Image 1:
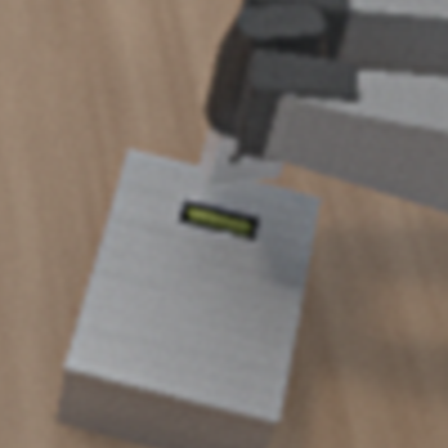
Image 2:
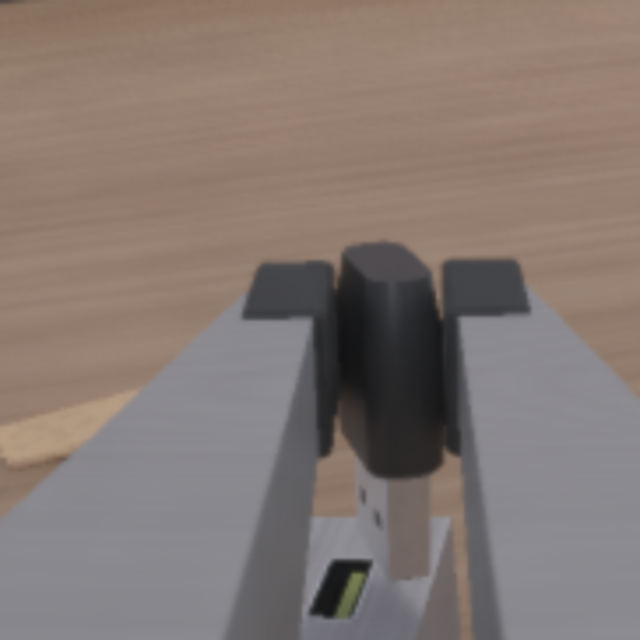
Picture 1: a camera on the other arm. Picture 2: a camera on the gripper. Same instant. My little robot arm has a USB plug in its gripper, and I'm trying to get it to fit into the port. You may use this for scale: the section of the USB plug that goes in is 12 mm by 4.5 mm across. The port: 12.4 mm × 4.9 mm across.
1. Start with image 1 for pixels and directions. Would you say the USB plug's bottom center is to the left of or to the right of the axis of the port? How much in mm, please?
right, 0.9 mm

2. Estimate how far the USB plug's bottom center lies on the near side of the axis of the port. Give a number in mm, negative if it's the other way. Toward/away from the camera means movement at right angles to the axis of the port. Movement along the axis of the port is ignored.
-6.3

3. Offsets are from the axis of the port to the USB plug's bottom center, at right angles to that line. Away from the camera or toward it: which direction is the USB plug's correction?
Toward the camera.

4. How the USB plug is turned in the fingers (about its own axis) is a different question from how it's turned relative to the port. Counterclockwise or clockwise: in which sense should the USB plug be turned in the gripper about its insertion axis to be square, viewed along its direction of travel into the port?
Clockwise

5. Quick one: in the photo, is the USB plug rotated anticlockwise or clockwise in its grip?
It's rotated anticlockwise in its grip.

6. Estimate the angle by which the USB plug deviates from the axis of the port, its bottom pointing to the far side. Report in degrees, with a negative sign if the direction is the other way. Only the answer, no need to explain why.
-4

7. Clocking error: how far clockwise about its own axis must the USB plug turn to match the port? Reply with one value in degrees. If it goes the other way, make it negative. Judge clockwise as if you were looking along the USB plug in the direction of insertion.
27
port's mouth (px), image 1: (219, 220)
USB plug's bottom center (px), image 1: (239, 171)
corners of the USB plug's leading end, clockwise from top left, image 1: (198, 164), (271, 157), (280, 178), (207, 186)
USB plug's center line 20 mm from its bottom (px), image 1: (265, 79)
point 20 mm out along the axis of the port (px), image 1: (242, 137)
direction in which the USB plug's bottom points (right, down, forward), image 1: [-0.07, 0.65, 0.76]
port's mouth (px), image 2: (341, 588)
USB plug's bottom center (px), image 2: (393, 553)
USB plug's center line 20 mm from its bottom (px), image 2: (388, 373)
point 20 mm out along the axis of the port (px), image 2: (320, 416)
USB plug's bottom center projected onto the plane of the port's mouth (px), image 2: (397, 594)
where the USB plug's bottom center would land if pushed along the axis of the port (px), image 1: (233, 191)

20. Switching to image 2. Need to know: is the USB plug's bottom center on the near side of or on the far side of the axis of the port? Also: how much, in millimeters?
near side, 2.7 mm
